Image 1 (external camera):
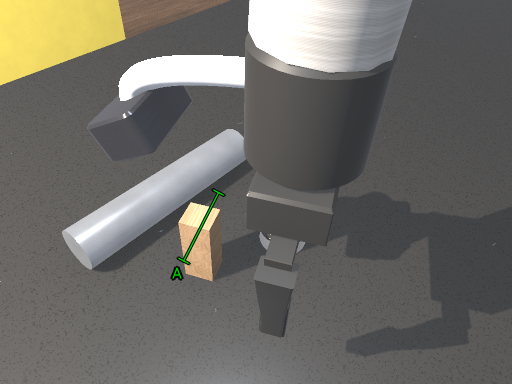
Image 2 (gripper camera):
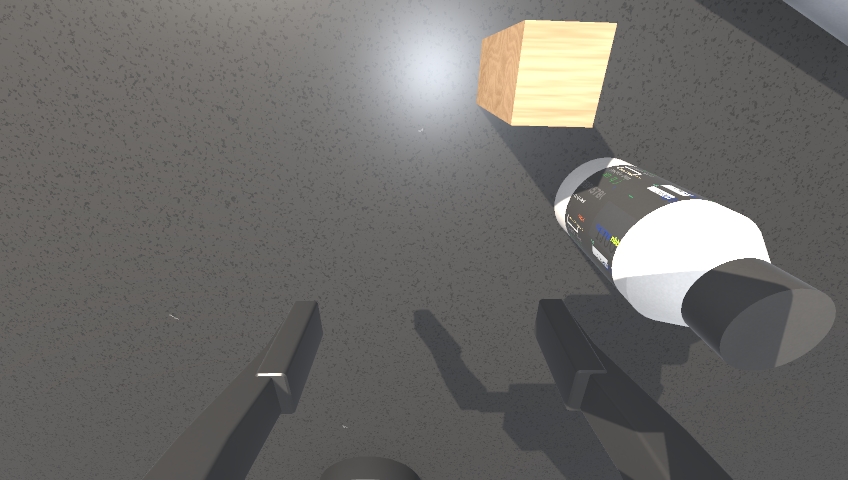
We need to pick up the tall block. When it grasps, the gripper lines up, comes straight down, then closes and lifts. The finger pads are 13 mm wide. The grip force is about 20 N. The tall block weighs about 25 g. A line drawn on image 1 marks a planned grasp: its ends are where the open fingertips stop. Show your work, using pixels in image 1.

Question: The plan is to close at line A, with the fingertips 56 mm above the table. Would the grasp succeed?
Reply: Open fingertips: (183, 260) and (218, 192)
Way in: clear.
The fingers overlap it by 11 mm from their tips.
Width at the pads: 23 mm
Once gripped, the pads press on it head-on.
Weight: about 25 g
Center of mass: (202, 243), 1 mm horizontally from the middle of where it's gripped
The pads can hold that.
Answer: Yes
